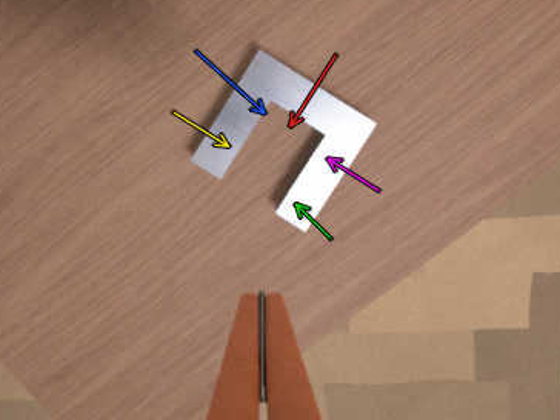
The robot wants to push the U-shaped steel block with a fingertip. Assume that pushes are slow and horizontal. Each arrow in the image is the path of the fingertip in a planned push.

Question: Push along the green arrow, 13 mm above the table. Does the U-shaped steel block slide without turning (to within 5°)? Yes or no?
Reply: No
